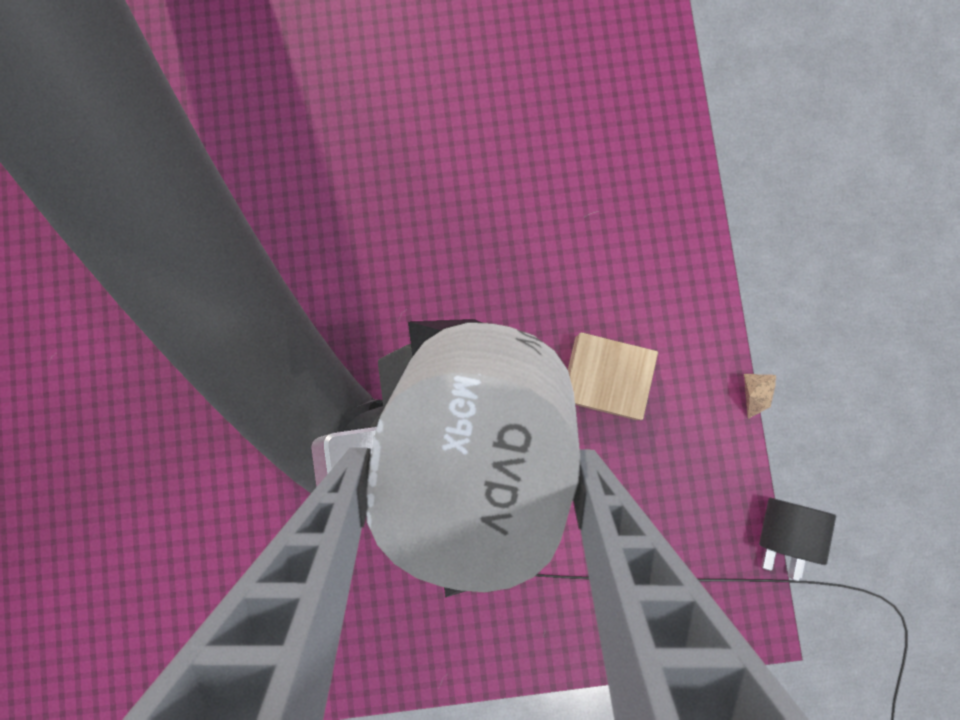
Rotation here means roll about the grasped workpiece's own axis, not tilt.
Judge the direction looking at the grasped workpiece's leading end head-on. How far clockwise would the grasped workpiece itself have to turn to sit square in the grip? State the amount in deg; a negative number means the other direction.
9
